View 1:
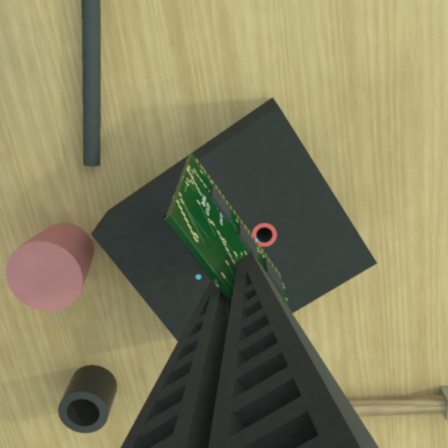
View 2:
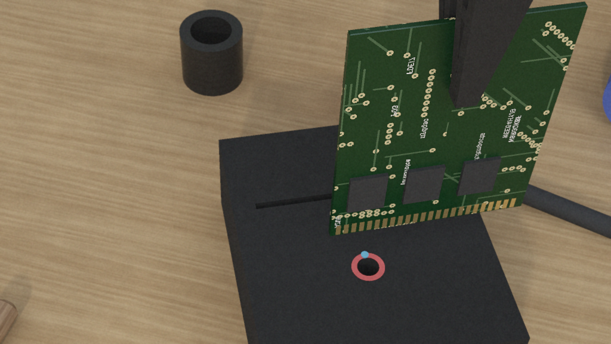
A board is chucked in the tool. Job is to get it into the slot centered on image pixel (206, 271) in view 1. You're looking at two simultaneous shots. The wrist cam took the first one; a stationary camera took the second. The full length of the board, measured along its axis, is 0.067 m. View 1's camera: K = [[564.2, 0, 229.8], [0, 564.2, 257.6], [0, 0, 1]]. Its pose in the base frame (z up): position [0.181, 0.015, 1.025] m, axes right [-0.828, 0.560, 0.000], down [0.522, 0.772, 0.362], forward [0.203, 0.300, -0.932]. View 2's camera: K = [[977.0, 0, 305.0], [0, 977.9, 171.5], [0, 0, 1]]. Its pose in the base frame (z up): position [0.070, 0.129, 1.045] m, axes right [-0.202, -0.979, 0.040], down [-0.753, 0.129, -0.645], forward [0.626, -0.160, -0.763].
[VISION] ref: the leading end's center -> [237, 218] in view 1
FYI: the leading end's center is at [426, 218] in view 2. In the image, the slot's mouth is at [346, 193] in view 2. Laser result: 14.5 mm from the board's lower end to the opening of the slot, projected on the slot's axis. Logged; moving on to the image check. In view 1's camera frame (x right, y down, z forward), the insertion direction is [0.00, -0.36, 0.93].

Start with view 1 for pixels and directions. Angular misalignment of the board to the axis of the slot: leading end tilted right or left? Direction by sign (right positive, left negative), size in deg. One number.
0

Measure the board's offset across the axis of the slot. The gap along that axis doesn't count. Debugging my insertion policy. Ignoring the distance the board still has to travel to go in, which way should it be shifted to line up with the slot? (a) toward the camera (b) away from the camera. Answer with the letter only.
b

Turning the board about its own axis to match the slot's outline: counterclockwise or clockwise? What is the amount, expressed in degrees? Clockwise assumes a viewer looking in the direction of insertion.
1 deg clockwise

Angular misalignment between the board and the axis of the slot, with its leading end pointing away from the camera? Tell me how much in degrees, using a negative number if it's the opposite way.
0
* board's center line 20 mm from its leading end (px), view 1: [237, 238]
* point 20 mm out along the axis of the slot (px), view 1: [204, 294]
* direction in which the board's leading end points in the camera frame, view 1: [0.00, -0.36, 0.93]
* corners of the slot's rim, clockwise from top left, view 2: [256, 203], [432, 179], [434, 184], [257, 209]
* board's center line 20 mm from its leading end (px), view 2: [437, 167]
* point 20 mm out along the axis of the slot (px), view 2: [352, 145]
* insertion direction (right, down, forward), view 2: [-0.04, 0.65, 0.76]
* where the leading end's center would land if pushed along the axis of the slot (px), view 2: [418, 252]
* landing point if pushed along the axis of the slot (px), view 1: [236, 205]

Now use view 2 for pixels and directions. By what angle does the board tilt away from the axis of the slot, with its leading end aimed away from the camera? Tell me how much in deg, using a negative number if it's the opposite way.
0
